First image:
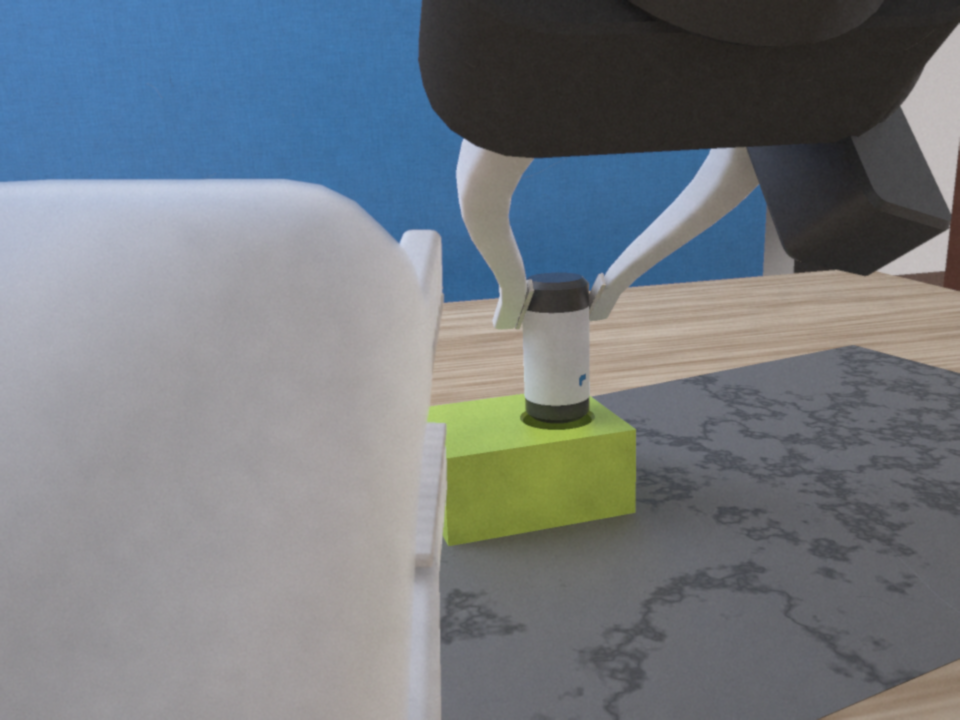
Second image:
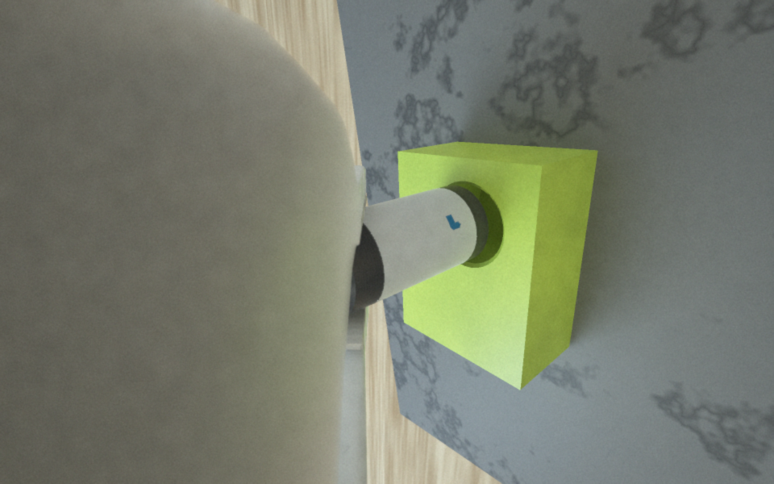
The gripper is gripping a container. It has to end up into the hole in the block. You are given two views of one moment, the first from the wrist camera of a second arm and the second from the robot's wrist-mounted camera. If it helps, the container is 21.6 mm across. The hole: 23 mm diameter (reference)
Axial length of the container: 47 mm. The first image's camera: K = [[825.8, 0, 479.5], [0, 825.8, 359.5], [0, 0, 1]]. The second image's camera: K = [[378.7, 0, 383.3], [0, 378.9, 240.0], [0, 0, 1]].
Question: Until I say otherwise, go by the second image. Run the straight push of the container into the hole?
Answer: Not yet. Shift the container 0.15 cm toward the bottom of the picture and 0.11 cm nearer to the camera. Then slide it straight in.
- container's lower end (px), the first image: (557, 414)
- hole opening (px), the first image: (557, 416)
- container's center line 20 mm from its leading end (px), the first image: (556, 357)
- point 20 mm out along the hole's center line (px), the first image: (556, 359)
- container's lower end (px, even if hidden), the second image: (460, 221)
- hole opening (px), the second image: (465, 225)
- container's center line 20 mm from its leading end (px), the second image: (409, 239)
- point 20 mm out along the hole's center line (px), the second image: (414, 244)
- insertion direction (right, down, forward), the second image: [0.77, -0.26, 0.59]
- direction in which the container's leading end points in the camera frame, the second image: [0.77, -0.26, 0.59]
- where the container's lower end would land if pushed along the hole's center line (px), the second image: (461, 221)
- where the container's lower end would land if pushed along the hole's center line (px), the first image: (557, 414)
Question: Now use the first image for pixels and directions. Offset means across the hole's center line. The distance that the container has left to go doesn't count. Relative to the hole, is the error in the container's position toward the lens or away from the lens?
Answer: Away from the lens
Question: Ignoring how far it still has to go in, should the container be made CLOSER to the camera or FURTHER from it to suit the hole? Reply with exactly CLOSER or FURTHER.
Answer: CLOSER
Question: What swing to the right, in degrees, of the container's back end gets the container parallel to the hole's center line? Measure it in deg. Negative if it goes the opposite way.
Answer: 0
